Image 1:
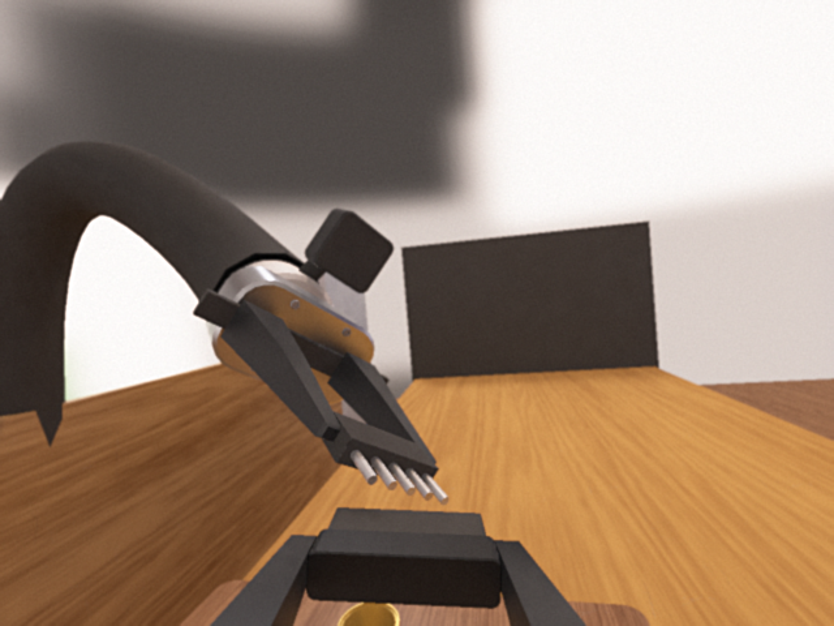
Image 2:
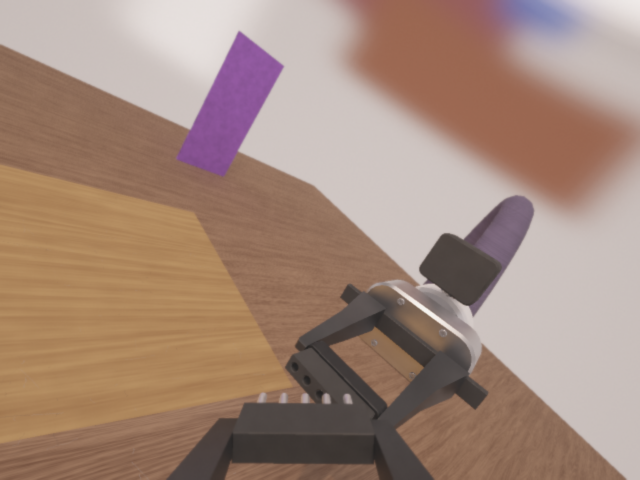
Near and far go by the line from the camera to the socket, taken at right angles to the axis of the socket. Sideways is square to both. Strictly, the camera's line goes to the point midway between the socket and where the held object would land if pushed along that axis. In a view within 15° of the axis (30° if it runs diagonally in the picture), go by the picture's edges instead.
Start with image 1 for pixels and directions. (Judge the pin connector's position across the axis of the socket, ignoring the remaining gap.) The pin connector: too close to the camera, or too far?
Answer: Too close
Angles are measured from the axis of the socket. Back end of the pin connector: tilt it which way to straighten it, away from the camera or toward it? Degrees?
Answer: Away from the camera, 16°
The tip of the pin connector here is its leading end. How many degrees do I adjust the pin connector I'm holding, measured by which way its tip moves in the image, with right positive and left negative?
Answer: -33°
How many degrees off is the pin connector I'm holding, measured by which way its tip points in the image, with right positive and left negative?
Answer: 33°
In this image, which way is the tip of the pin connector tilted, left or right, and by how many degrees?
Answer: Right, 33 degrees
